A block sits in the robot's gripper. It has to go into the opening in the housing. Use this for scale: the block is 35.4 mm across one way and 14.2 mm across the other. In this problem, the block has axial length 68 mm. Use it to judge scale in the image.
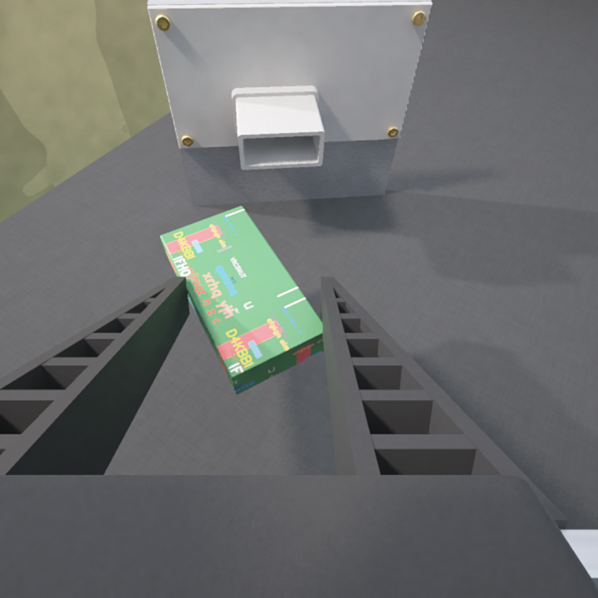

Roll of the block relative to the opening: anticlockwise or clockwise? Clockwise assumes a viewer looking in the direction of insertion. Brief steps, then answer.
Across its tip, its midline runs from (164, 247) to (243, 217)
Matched to the opening, that would run from (163, 246) to (244, 218)
So it's rolled about 2° anticlockwise
So: Anticlockwise
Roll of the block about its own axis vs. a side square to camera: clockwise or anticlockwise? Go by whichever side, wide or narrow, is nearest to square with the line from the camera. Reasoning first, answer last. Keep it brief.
Across its tip, its midline runs from (164, 247) to (243, 217)
Square to the camera, that would run from (167, 253) to (242, 211)
So it's rolled about 12° clockwise
So: Clockwise
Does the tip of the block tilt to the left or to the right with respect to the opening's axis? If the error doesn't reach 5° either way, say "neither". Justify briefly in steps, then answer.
Tip at (205, 232)
50 mm back along its center line: (258, 322)
If it were straight, that would be at (203, 334)
The difference has a component of 55.2 px to the right
At about 2.88 px/mm, that's 55.2 / 2.88 = 19.2 mm
Its back end leans asin(19.2 / 50) = 23° that way, so its tip points to the left
So: Left
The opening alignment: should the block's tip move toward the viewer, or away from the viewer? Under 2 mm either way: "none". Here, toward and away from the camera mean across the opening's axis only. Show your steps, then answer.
Tip at (205, 232), opening at (281, 151)
Gap along the axis ≈ 46.6 mm
Pushed straight in, it lands at (206, 163)
Its miss has a component of 9.7 px away from the viewer
Scale that way ≈ 1.81 px/mm
Offset = 9.7 / 1.81 = 5.4 mm
So: Toward
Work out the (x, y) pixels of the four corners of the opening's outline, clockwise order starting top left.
(242, 138), (320, 135), (318, 162), (244, 166)
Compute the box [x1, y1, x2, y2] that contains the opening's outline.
[242, 135, 320, 166]
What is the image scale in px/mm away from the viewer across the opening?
1.8
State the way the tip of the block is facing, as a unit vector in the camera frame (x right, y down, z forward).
[-0.49, -0.72, 0.49]
